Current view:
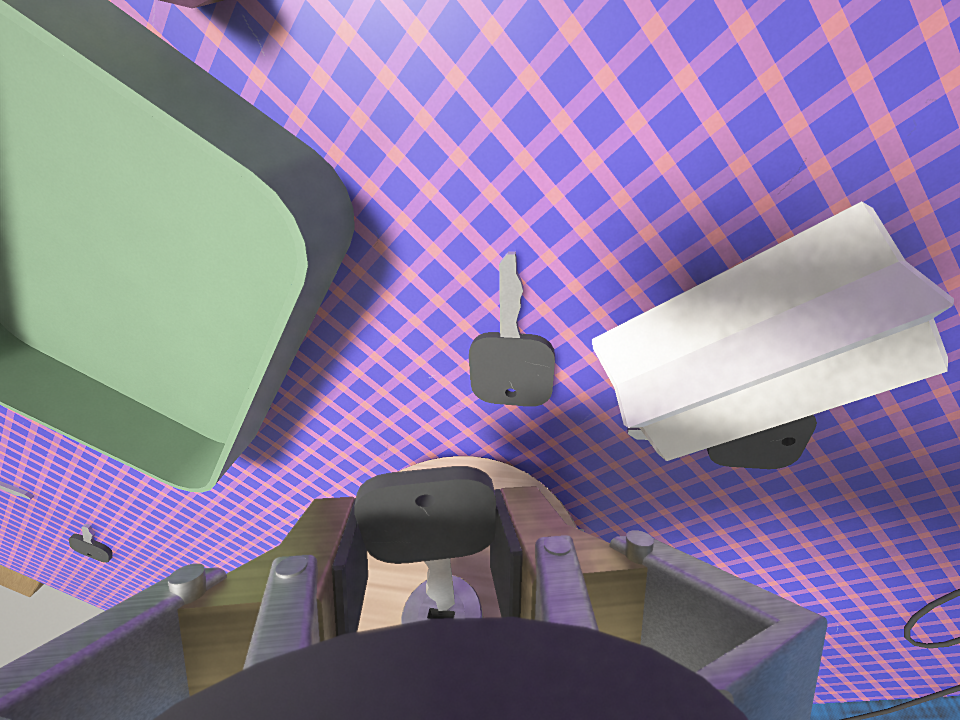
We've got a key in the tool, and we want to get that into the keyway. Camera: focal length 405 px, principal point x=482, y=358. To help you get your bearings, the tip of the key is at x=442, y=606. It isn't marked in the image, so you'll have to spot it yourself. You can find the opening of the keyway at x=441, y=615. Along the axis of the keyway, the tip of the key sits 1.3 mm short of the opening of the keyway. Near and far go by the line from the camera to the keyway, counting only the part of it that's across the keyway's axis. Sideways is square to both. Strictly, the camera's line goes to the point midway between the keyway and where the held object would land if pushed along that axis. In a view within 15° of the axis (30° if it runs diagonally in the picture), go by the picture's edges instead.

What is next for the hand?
Swing the key's back end 4° to the left, pivoting on its tip. Roll it 16° clockwise, as seen from its back end. Shift the key 1.0 mm to the left and 1.3 mm nearer to the camera. Then push it straight in.

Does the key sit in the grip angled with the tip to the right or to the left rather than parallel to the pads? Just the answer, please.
Right

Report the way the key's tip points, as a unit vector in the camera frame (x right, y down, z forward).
[0.01, 0.81, 0.58]

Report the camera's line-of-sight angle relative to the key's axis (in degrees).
23°

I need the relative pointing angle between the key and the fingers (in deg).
65°

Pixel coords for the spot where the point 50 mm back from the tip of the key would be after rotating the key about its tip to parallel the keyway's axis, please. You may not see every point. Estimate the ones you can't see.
x=407, y=491
